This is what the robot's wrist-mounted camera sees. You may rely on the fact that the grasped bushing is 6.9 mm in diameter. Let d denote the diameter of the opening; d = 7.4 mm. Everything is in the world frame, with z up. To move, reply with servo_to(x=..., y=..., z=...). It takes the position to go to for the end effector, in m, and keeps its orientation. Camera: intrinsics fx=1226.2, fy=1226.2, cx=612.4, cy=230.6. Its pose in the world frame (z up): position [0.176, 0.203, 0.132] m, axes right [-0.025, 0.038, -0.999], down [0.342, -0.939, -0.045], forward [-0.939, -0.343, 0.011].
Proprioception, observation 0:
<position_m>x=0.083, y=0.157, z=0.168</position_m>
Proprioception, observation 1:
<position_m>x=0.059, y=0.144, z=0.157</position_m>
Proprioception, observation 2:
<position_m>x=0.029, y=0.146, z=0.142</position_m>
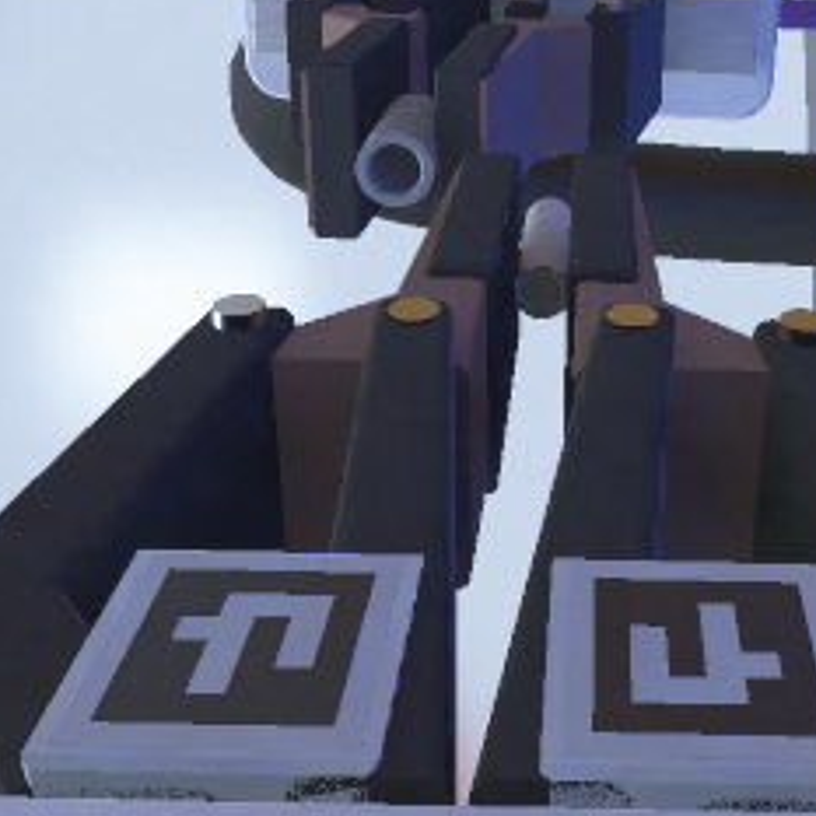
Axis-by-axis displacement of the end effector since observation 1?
x=-0.030, y=0.002, z=-0.015
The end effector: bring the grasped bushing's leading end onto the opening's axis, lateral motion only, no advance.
servo_to(x=0.030, y=0.153, z=0.164)
